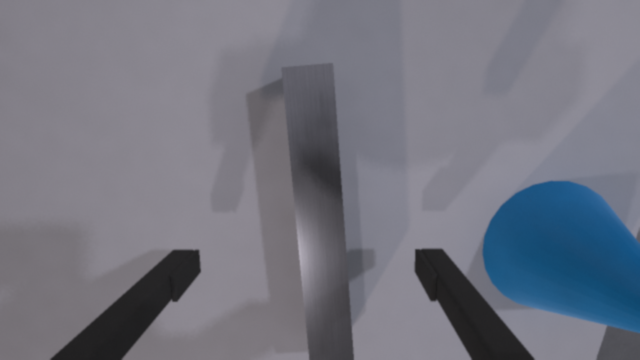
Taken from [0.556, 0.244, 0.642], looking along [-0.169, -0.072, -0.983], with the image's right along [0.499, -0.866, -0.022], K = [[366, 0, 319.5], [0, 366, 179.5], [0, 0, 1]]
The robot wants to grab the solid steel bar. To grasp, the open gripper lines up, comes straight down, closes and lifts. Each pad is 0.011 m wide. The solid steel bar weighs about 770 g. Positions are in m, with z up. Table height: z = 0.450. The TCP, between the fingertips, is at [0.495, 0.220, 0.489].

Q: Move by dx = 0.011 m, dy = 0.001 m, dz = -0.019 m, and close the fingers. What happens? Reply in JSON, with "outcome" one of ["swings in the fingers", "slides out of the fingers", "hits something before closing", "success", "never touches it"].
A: {"outcome": "success"}

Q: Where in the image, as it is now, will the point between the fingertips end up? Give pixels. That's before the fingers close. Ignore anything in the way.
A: [318, 227]

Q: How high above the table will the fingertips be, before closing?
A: 0.020 m
